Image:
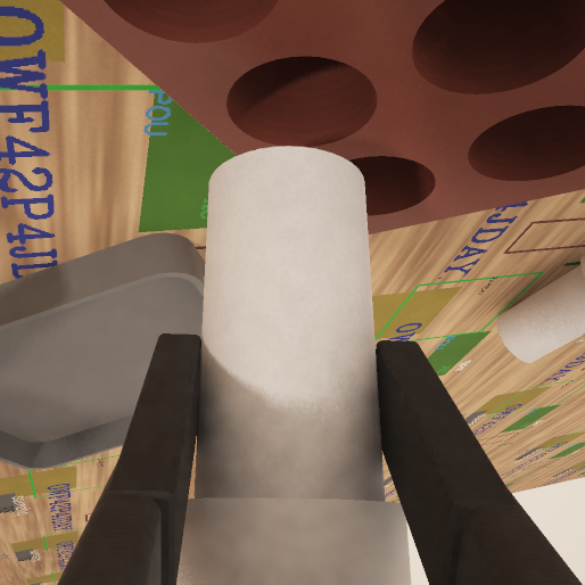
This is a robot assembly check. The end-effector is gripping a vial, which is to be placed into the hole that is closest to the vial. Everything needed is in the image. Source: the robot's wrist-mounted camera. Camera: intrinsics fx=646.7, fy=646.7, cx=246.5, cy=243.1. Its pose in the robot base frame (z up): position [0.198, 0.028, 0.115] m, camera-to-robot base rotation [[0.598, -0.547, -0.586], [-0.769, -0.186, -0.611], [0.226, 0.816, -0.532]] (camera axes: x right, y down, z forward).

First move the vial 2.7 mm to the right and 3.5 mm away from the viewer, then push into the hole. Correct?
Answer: Yes. It's already straight, so go ahead.
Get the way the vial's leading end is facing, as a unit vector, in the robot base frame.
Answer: [0.27, -0.09, -0.96]
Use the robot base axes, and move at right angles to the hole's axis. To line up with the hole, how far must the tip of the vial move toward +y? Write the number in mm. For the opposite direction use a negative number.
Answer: -4.4
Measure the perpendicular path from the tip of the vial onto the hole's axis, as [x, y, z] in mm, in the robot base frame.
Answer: [-0.8, -4.4, 0.2]
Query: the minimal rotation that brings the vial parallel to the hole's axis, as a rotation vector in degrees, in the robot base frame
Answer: [0, 0, 0]
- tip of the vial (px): [286, 183]
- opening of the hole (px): [301, 106]
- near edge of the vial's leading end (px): [285, 145]
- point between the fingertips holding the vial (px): [286, 376]
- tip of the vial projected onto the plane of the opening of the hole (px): [286, 95]
